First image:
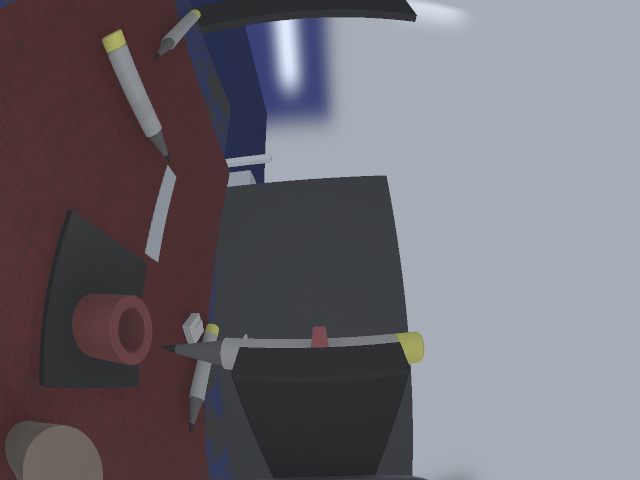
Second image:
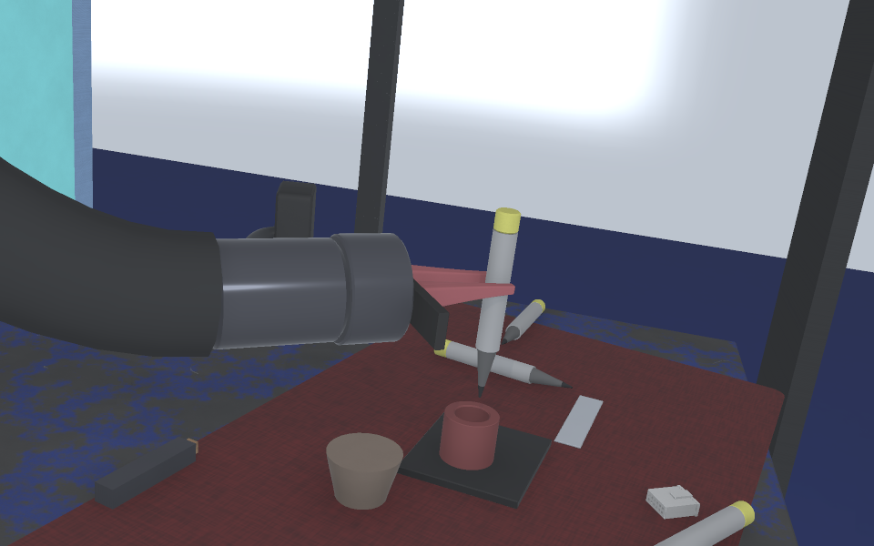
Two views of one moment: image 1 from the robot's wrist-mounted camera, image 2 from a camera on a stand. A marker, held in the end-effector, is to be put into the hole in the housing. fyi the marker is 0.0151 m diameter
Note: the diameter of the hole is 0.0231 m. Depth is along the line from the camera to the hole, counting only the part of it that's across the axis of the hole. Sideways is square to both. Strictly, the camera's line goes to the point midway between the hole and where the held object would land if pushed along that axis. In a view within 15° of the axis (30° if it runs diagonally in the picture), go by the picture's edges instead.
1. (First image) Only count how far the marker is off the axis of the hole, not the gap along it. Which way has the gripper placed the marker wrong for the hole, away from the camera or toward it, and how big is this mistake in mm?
Away from the camera, 4.9 mm.

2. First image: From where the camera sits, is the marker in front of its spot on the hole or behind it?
behind

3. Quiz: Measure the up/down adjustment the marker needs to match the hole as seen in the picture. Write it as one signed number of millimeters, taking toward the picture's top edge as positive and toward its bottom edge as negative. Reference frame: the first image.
+7.3 mm

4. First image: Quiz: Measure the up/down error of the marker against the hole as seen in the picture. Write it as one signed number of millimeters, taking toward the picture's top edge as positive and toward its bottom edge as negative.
-7.3 mm

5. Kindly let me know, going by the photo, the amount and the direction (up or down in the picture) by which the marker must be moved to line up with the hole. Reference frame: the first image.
Up, 7.3 mm

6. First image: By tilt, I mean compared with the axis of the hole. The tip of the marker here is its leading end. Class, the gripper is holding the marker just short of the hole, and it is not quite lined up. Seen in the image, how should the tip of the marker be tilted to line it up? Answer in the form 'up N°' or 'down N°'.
down 2°
